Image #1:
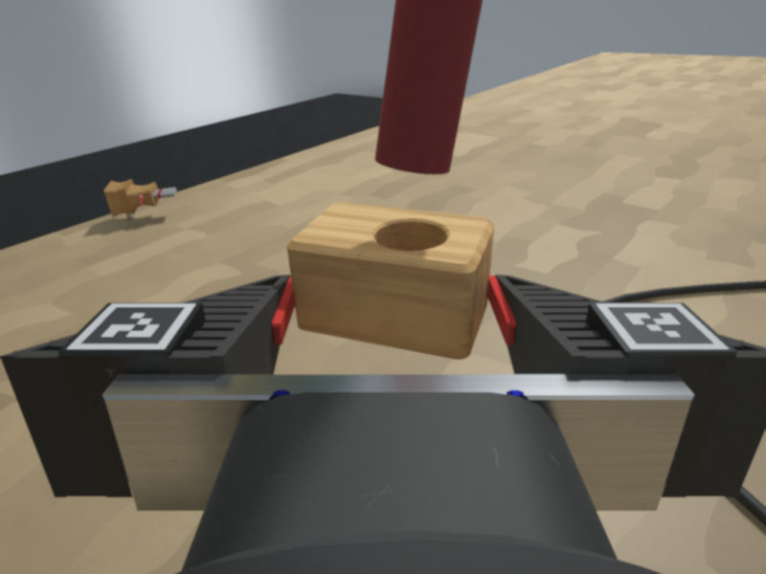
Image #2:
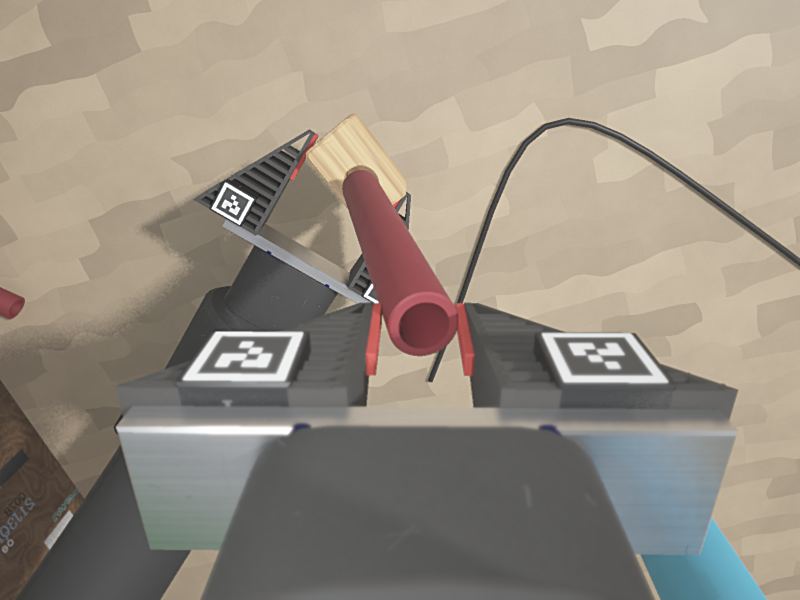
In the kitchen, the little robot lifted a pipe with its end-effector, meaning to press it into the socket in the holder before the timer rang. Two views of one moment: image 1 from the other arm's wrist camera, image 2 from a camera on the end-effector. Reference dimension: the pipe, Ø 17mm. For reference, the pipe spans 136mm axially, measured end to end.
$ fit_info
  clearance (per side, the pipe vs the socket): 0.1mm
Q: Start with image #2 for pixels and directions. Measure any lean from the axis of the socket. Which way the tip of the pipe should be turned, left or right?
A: It should be turned to the right.
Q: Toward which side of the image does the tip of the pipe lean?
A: Left
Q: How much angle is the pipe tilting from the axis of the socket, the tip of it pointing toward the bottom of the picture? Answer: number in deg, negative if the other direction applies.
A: -1
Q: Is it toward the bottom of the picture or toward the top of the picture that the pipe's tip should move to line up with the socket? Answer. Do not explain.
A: down
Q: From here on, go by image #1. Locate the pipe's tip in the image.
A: [412, 164]
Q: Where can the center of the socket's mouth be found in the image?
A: [410, 233]
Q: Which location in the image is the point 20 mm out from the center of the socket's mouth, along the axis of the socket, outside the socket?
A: [410, 148]
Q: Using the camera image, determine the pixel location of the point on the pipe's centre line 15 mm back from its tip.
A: [423, 94]
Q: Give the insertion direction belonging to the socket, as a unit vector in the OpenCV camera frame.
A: [0.03, 0.86, 0.51]
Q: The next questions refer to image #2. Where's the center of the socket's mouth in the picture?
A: [360, 184]
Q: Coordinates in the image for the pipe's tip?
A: [360, 188]
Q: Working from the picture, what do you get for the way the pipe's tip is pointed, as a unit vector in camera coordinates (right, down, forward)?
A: [-0.18, -0.42, 0.89]
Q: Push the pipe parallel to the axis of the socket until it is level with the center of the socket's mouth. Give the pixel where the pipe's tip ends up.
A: [363, 181]
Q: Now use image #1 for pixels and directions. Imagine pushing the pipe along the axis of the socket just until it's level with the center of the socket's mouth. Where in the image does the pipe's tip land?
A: [412, 229]
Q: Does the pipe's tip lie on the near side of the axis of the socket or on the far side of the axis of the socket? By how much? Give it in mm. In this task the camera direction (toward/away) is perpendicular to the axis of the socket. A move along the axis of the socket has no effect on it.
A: 2.1 mm to the far side
